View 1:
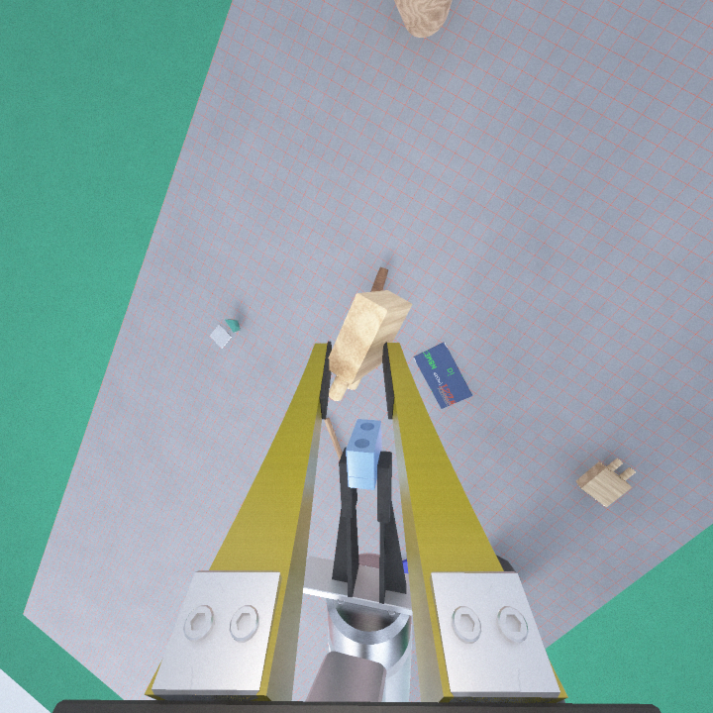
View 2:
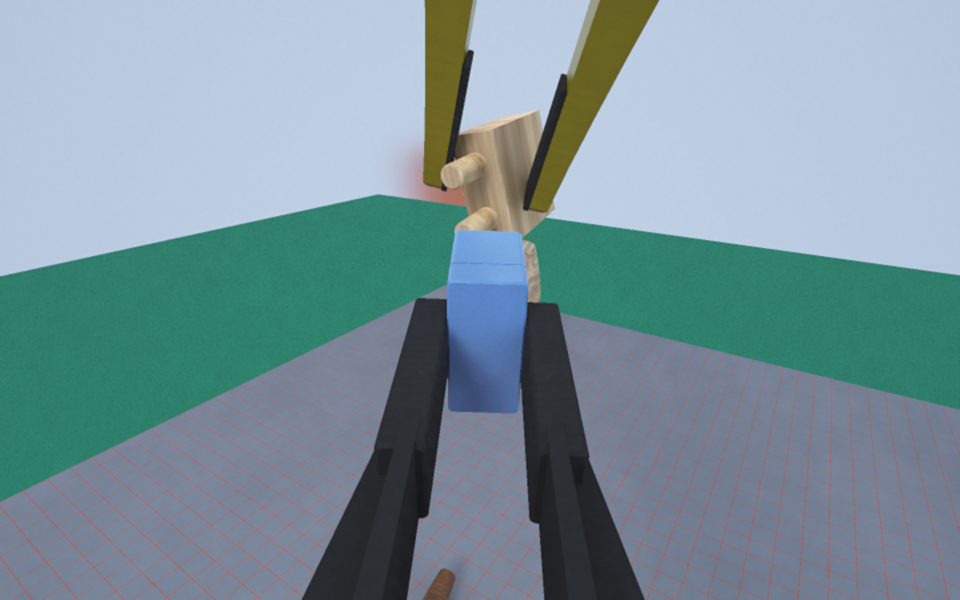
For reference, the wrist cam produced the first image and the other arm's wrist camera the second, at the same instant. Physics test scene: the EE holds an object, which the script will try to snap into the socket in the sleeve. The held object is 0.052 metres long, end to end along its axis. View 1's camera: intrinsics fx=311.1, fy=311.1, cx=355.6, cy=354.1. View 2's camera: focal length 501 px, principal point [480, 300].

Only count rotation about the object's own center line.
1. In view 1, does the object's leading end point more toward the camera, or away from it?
Away
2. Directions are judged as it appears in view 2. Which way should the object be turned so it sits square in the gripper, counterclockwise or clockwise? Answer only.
Clockwise
